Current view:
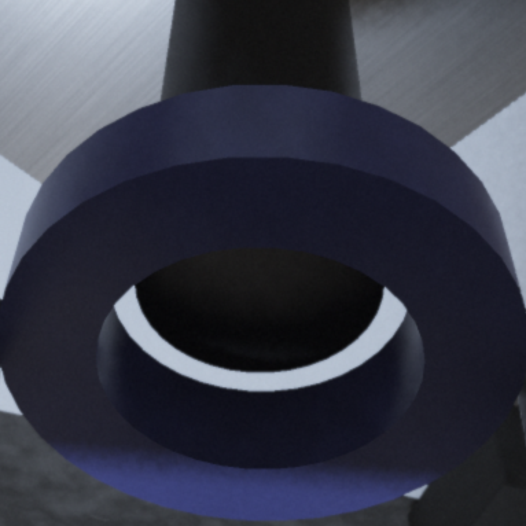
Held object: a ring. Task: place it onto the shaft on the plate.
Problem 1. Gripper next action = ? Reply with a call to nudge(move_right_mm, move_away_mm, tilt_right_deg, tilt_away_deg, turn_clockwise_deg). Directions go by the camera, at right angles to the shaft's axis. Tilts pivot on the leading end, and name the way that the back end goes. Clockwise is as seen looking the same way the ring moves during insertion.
nudge(-0.1, 1.4, 0, 0, 0)
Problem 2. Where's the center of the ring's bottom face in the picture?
(259, 291)
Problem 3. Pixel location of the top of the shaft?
(258, 289)
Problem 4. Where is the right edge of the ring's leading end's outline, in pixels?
(505, 294)
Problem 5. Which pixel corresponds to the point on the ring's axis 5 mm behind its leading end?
(258, 329)
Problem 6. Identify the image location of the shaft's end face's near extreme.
(259, 190)
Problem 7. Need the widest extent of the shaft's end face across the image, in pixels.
250
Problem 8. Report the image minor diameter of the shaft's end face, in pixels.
181
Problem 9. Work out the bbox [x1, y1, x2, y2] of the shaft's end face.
[134, 191, 384, 372]
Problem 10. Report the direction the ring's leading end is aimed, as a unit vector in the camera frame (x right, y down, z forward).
[0.06, -0.67, 0.74]
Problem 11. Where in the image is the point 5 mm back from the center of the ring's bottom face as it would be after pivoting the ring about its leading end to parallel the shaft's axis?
(258, 329)
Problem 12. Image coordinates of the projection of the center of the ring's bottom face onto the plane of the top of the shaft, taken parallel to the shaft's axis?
(259, 279)
